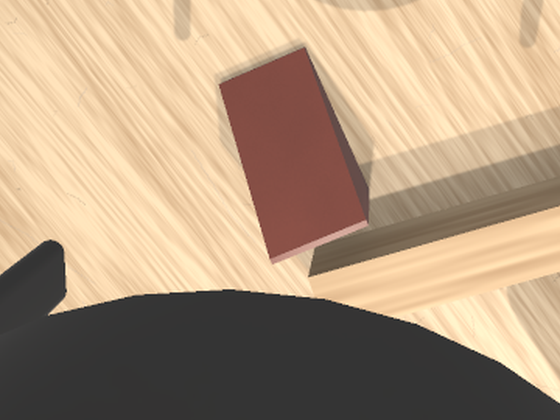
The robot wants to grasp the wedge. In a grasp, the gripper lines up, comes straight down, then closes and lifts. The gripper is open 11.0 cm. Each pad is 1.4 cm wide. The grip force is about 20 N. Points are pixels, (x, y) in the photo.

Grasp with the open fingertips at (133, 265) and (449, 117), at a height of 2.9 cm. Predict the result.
The fingers miss it, and close on air.
